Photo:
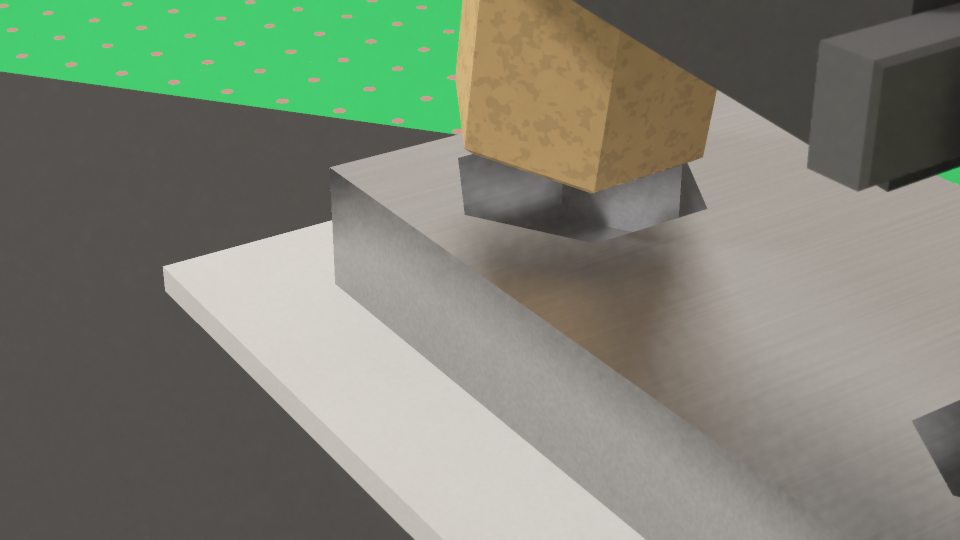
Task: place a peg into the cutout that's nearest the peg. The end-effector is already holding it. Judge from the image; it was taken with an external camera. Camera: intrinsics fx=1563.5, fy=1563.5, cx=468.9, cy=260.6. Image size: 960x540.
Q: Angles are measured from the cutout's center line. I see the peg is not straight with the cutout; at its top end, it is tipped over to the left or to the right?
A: It is tipped to the right.

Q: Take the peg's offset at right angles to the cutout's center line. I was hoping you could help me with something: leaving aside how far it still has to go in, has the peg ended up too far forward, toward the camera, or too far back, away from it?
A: forward

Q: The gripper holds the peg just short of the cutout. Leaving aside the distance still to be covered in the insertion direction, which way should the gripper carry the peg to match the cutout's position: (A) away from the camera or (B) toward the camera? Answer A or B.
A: A

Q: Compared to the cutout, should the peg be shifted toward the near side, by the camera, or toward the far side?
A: Toward the far side, 0.6 mm.

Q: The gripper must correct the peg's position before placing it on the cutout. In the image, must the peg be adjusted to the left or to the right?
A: To the right

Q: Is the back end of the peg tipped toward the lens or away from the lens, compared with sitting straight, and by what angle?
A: Toward the lens, 8.1°

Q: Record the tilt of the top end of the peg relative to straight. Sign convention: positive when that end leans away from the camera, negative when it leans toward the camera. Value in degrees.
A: -8.1°

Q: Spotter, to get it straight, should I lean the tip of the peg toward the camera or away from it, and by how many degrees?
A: Toward the camera, 8.1°
